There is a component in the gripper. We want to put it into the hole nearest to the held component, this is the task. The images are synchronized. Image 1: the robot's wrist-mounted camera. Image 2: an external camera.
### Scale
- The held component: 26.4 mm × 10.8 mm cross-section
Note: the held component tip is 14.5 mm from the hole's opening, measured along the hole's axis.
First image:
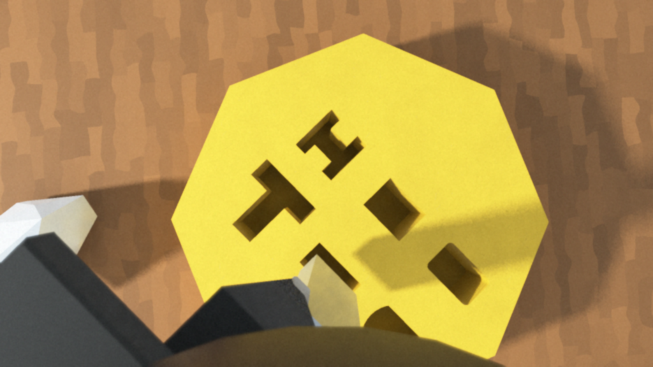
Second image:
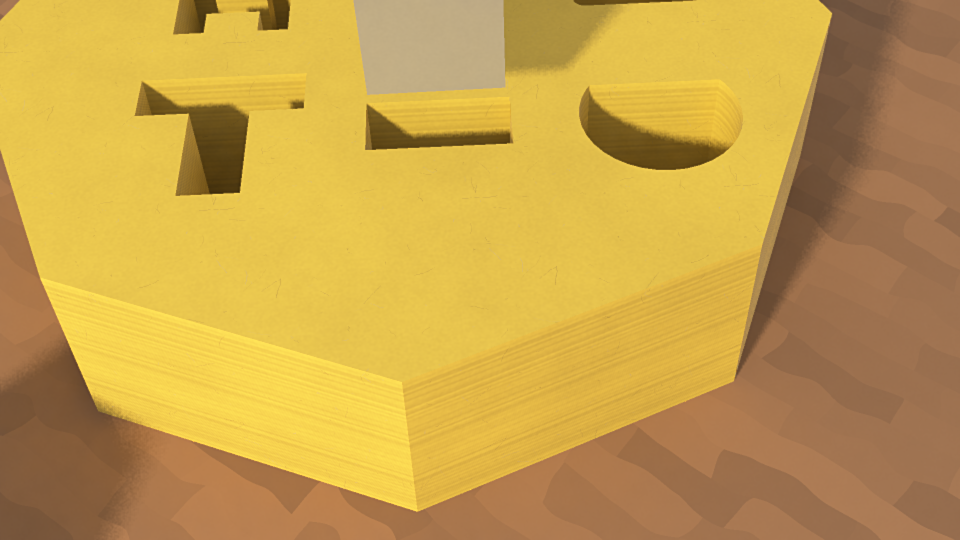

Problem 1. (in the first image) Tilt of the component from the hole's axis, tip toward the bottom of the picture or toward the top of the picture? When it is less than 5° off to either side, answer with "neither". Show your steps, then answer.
Tip at [328, 281]
50 mm back along its center line: [325, 310]
If it were straight, that would be at [333, 304]
The difference has a component of 6.4 px toward the bottom of the picture
At about 2.71 px/mm, that's 6.4 / 2.71 = 2.4 mm
Its back end leans asin(2.4 / 50) = 3° that way, so its tip points toward the top of the picture
Answer: neither

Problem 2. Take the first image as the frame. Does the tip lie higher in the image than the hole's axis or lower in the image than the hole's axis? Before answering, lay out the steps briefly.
Tip at [328, 281], hole at [330, 273]
Gap along the axis ≈ 14.5 mm
Pushed straight in, it lands at [327, 277]
Its miss has a component of 3.5 px toward the bottom of the picture
Scale that way ≈ 2.03 px/mm
Offset = 3.5 / 2.03 = 1.7 mm
Answer: Lower

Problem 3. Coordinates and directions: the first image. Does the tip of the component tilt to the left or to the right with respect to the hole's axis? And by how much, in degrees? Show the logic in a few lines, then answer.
Tip at [328, 281]
50 mm back along its center line: [325, 310]
If it were straight, that would be at [333, 304]
The difference has a component of 8.4 px to the left
At about 2.69 px/mm, that's 8.4 / 2.69 = 3.1 mm
Its back end leans asin(3.1 / 50) = 4° that way, so its tip points to the right
Answer: 4° right
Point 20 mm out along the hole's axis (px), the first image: [332, 280]
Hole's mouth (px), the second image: [438, 122]
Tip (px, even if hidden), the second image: [436, 75]
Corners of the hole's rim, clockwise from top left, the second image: [366, 103], [509, 96], [513, 143], [365, 150]
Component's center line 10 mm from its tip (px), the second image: [432, 37]
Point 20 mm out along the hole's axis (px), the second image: [433, 45]
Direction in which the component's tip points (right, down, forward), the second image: [0.03, 0.60, 0.80]
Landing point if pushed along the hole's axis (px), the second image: [439, 130]

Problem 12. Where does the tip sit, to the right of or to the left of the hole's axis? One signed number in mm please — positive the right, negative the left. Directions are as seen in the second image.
+0.1

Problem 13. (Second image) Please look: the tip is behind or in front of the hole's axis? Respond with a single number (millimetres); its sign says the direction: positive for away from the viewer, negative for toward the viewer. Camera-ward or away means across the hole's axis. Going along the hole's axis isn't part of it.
-2.3

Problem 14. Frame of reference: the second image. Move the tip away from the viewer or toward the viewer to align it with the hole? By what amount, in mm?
2.3 mm away

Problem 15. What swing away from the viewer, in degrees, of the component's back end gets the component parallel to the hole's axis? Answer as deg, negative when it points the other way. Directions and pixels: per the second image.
+4

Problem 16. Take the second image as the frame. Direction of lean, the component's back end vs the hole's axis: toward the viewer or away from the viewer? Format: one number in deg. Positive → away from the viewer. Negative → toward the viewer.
-4
